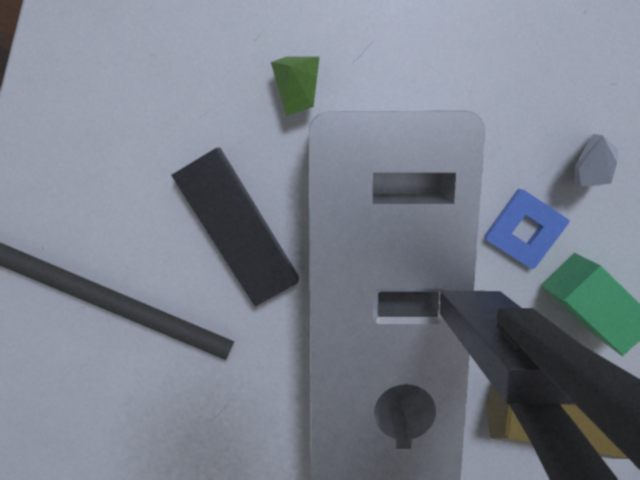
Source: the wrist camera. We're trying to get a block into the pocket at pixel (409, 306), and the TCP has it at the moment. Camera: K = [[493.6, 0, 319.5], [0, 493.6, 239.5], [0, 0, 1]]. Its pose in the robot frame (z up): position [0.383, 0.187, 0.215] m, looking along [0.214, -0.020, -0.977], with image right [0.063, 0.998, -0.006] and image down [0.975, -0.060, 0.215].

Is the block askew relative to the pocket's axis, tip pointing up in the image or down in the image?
down

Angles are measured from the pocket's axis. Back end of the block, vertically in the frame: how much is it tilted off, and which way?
2°, up

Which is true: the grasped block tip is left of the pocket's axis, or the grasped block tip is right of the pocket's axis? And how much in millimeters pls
right, 22.0 mm

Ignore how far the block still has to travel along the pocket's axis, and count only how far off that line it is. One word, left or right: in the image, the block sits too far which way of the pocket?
right

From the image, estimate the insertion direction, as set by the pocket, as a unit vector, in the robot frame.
[0.00, 0.00, -1.00]

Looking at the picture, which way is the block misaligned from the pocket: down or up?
Up

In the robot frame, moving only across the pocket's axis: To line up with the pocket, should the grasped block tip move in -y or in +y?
-y

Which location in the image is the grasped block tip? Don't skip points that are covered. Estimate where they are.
[469, 302]

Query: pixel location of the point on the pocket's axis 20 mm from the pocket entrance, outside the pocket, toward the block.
[419, 326]

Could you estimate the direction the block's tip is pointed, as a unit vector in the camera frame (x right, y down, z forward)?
[0.00, -0.18, 0.98]

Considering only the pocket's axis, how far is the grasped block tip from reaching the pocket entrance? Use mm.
2.8 mm

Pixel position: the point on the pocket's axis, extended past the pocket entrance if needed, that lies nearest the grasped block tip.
[410, 308]

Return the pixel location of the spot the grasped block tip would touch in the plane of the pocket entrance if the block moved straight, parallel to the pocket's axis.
[467, 299]

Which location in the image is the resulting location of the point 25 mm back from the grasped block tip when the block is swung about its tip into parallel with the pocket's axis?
[492, 328]
